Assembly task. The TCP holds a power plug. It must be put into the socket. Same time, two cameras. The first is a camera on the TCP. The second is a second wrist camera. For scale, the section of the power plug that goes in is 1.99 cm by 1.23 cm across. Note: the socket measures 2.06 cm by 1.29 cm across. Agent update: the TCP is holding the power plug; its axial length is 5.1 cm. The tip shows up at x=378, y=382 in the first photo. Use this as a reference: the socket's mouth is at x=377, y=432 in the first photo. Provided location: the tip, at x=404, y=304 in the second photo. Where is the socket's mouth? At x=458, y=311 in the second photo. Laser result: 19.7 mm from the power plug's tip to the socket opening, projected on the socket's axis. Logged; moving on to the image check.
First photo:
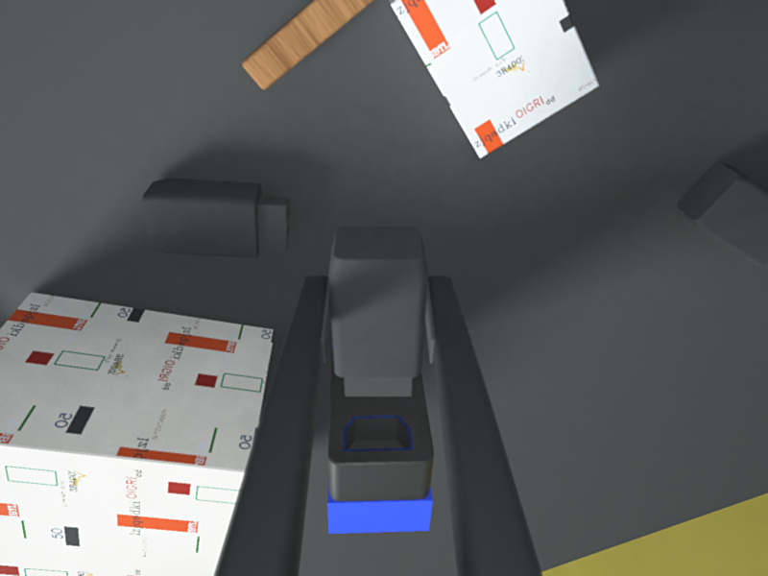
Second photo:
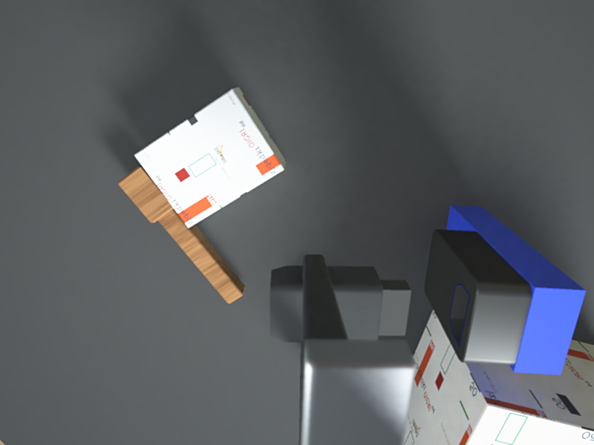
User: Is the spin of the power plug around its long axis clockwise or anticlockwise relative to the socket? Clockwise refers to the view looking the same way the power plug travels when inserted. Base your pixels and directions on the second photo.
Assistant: Clockwise

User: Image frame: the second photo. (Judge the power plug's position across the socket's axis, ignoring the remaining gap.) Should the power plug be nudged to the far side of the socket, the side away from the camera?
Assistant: No

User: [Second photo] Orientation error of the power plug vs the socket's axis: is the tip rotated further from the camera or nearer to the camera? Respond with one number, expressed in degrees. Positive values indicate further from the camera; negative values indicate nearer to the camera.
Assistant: 1.8

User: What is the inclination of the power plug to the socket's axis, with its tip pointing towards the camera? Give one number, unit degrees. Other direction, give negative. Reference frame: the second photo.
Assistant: -1.8

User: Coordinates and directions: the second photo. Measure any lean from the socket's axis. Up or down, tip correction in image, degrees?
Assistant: Down 2.8°

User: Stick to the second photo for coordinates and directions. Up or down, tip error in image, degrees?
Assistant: Up 2.8°
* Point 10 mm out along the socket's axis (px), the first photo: x=377, y=411
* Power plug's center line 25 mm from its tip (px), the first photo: x=378, y=320
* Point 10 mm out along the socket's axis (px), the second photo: x=431, y=309
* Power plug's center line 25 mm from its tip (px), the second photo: x=339, y=303
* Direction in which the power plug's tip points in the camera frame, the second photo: [1.00, 0.01, 0.02]
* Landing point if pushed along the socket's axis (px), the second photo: x=455, y=307
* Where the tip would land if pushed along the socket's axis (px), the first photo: x=376, y=425
